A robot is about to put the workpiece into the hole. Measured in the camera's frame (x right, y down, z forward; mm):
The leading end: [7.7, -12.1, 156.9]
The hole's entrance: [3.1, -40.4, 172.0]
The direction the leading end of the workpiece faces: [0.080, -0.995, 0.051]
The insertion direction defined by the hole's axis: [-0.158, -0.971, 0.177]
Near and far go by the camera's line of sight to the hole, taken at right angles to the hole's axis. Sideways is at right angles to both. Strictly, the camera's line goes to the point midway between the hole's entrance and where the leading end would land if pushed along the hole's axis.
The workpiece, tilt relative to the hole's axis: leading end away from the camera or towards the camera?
towards

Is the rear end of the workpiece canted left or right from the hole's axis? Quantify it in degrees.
left, 14 degrees

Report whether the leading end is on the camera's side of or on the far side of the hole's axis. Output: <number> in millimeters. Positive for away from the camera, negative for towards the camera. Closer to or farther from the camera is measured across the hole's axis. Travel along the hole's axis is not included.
-9.7
